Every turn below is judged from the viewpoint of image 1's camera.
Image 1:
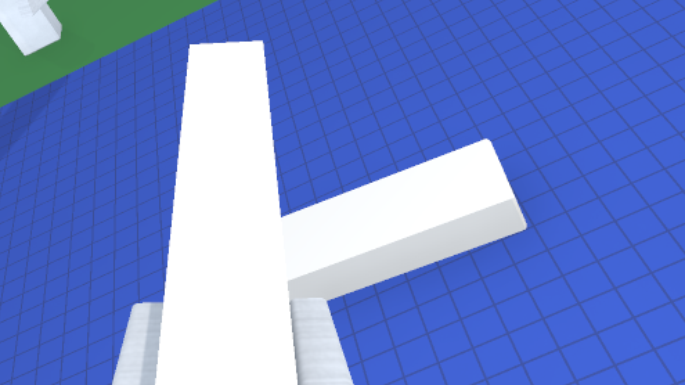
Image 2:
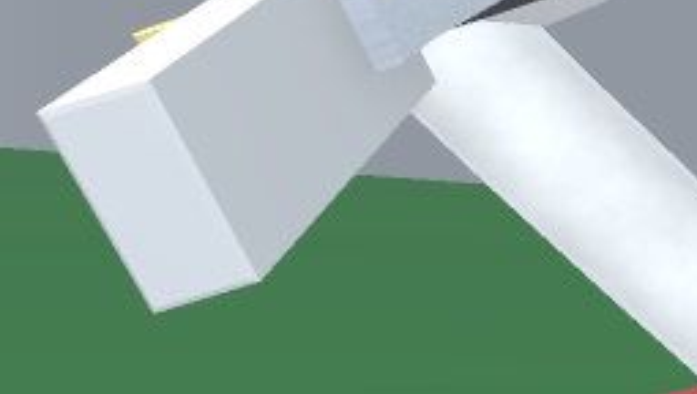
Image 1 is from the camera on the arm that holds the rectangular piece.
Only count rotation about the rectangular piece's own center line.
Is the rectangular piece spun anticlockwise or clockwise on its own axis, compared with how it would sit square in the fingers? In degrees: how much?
2° anticlockwise
